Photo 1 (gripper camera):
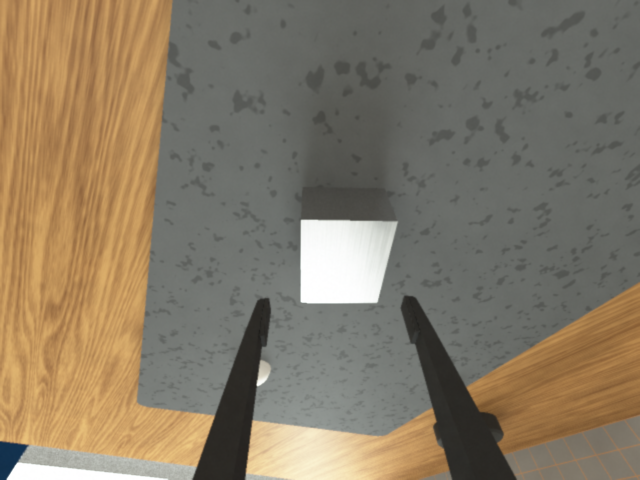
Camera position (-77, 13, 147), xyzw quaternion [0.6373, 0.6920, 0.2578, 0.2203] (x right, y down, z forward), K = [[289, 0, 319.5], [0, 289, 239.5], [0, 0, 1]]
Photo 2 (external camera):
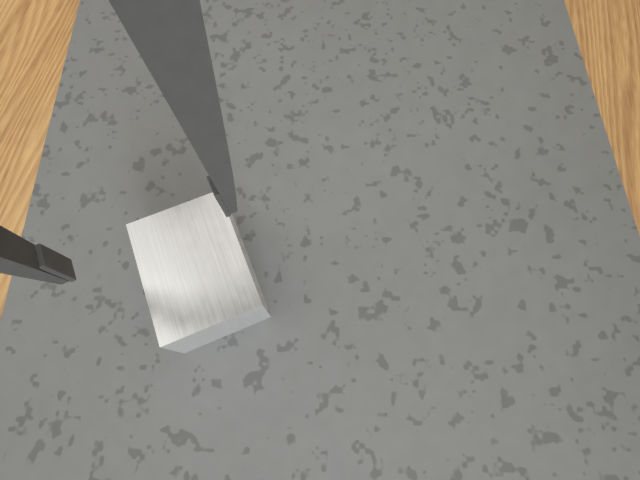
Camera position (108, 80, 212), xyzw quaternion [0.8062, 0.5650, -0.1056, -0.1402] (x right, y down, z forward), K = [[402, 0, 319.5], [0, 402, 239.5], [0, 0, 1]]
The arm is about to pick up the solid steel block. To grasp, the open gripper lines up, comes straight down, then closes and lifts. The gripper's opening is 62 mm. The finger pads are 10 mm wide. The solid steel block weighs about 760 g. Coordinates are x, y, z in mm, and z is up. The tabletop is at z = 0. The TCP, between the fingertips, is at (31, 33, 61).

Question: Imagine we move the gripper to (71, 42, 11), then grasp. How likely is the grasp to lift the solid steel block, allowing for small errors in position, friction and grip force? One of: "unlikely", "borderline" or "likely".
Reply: unlikely
